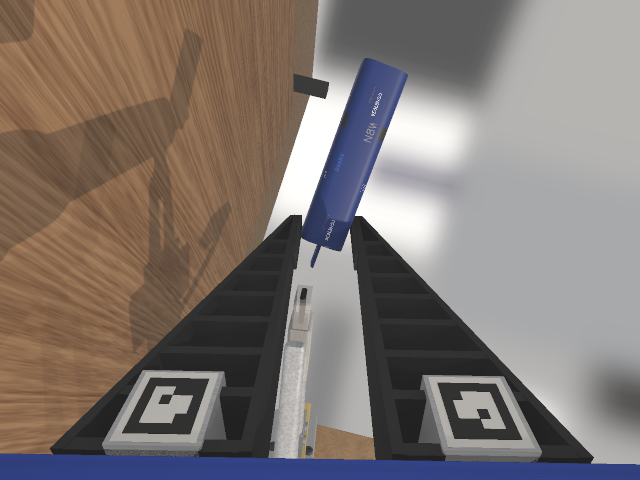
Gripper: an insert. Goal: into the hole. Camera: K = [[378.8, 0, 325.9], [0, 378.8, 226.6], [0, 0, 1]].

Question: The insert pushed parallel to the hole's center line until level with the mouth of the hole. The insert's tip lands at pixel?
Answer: [311, 272]

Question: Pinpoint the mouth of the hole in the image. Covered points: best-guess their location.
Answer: [303, 293]

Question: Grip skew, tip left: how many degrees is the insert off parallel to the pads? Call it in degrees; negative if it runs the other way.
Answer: 18.9

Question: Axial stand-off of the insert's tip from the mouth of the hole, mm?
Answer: 3.8 mm

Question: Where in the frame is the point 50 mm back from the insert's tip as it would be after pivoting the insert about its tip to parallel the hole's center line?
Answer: [322, 152]

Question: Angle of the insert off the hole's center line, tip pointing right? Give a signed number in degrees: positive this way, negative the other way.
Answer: -14.5

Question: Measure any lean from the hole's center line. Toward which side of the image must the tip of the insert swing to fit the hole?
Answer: Right

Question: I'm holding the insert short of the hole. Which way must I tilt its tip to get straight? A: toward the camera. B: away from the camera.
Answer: B

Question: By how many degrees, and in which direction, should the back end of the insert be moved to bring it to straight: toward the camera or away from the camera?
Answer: 12.1°, toward the camera

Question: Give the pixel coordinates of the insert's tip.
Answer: [311, 265]

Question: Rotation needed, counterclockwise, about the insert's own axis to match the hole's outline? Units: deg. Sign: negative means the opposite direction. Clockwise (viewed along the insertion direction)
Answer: -3.2

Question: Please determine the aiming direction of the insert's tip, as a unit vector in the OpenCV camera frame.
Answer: [-0.34, 0.92, 0.18]

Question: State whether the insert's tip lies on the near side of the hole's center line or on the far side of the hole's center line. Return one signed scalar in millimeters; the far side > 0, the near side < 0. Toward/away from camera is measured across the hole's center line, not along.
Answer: 17.1

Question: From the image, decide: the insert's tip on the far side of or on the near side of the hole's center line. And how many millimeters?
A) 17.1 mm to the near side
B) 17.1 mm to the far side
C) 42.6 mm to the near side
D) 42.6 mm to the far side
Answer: B
